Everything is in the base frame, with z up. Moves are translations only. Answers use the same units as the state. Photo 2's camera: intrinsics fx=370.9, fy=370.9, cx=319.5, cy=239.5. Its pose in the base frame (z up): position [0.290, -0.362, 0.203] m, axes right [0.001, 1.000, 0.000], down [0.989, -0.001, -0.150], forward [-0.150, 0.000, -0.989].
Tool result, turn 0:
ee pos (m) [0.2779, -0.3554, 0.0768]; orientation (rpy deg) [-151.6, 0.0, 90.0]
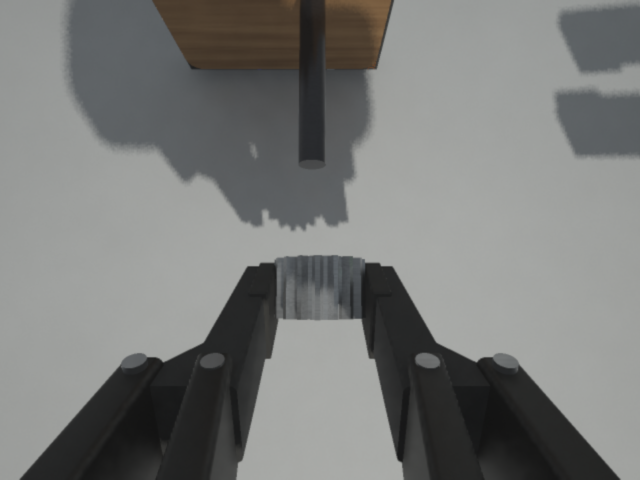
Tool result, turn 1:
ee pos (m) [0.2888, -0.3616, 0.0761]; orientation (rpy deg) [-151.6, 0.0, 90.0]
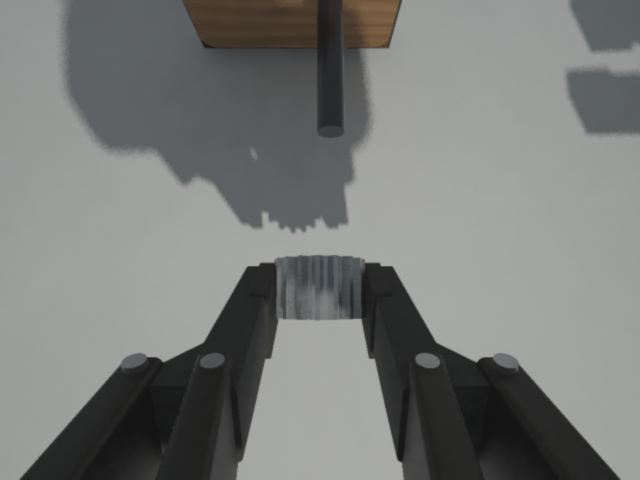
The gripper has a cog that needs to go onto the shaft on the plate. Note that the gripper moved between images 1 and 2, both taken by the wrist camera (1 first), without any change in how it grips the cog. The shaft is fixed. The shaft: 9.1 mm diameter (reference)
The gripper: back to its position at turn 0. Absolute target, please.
[0.2779, -0.3554, 0.0768]
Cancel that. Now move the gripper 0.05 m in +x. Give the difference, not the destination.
[0.0500, 0.0000, 0.0000]
